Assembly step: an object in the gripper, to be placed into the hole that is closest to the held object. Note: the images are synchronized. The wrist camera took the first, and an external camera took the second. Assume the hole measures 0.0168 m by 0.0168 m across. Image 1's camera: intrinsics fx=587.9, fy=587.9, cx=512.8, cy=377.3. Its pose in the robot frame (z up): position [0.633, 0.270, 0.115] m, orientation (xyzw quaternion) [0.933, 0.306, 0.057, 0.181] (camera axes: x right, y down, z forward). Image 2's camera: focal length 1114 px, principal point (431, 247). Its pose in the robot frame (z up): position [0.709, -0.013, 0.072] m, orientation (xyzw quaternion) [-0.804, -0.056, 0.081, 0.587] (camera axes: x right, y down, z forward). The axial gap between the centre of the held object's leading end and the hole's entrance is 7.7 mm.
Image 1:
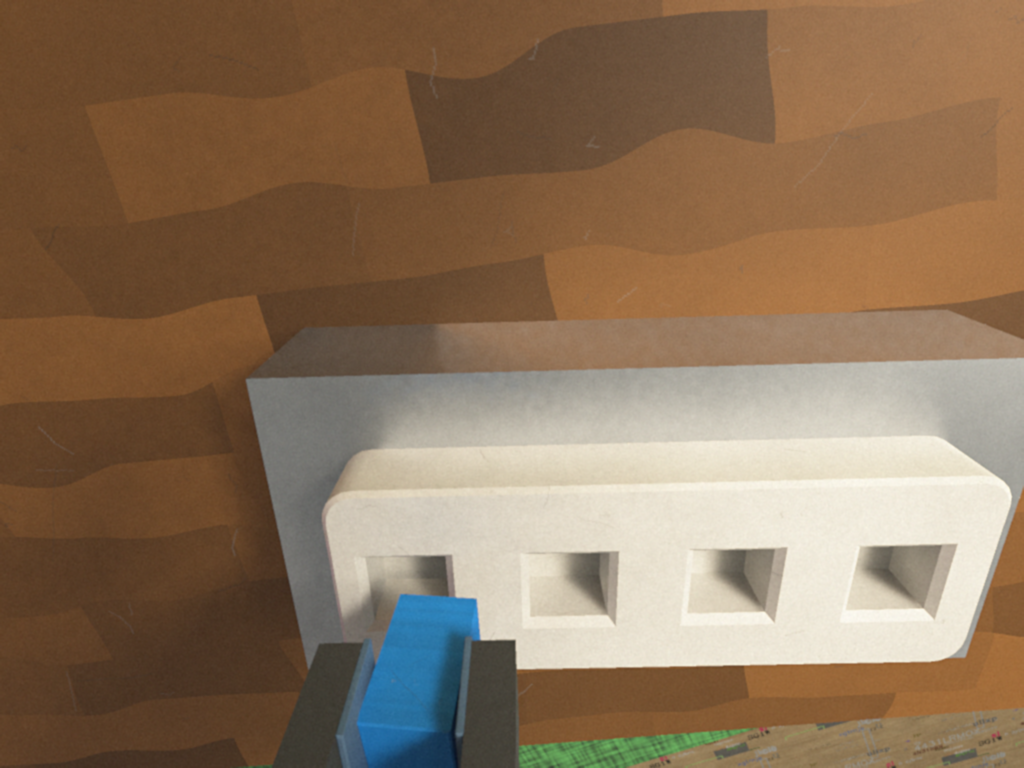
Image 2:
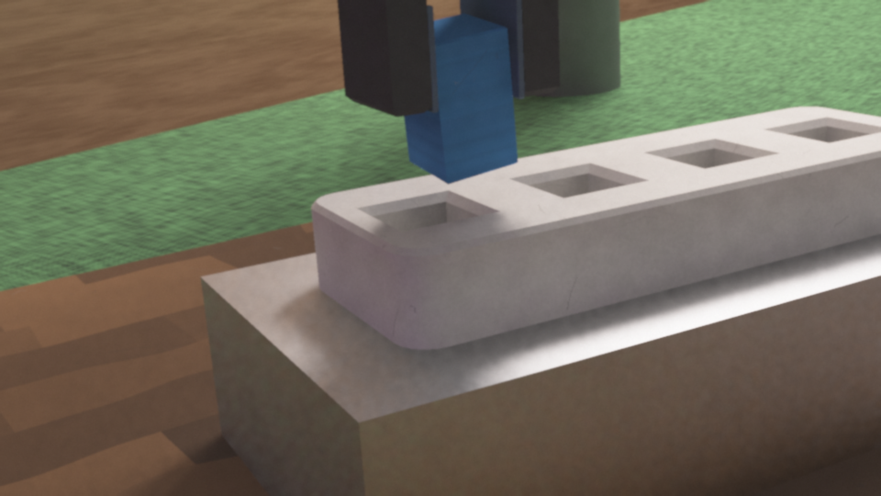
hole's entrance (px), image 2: (426, 209)
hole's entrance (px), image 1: (407, 594)
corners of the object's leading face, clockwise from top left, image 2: (409, 162), (477, 142), (518, 163), (447, 185)
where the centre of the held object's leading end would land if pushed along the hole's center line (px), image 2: (465, 202)
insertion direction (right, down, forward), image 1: [0.00, -0.37, 0.93]
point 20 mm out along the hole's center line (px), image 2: (419, 104)
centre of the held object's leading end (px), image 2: (463, 163)

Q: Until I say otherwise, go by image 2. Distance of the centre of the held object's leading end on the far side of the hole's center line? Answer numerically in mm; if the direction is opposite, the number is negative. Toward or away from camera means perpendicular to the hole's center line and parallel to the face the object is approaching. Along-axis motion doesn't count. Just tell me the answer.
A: 4
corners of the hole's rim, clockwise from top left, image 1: (363, 563), (444, 561), (450, 624), (373, 625)
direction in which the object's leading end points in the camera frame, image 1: [0.11, -0.47, 0.88]
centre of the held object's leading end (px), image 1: (442, 621)

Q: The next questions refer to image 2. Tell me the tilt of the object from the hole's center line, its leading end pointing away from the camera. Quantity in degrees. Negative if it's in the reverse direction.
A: 8

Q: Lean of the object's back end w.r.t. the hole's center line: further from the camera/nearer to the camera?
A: nearer
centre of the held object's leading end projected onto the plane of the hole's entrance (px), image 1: (446, 594)
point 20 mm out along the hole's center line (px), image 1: (388, 673)
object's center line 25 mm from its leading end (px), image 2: (449, 33)

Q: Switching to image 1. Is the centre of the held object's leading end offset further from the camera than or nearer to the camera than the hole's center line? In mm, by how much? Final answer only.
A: nearer, 2 mm

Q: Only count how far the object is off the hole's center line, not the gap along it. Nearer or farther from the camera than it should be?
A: nearer
